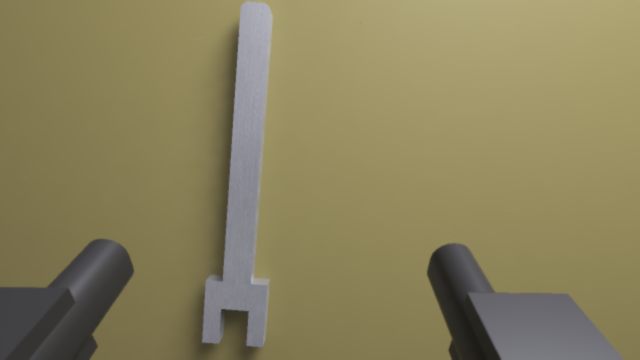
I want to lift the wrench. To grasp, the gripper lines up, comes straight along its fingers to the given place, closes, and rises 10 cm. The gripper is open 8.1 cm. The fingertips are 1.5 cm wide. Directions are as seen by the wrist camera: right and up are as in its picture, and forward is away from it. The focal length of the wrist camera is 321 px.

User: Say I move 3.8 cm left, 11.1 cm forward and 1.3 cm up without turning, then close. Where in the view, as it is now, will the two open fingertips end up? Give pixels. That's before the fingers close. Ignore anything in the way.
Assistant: [175, 194] and [306, 196]

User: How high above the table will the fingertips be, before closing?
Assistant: 0.9 cm

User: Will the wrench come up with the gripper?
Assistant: Yes.

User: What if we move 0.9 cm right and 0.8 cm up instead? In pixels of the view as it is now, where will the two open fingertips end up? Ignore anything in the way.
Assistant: [166, 228] and [461, 232]

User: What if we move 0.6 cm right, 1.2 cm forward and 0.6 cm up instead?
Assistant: [172, 229] and [433, 233]

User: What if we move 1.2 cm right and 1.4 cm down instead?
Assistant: [175, 309] and [470, 312]

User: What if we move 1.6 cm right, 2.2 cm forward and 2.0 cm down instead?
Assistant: [216, 301] and [453, 303]

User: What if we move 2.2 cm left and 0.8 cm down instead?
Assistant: [52, 289] and [347, 293]

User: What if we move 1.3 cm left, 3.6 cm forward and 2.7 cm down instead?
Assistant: [153, 305] and [363, 307]

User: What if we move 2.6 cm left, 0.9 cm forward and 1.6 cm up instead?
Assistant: [64, 197] and [331, 200]
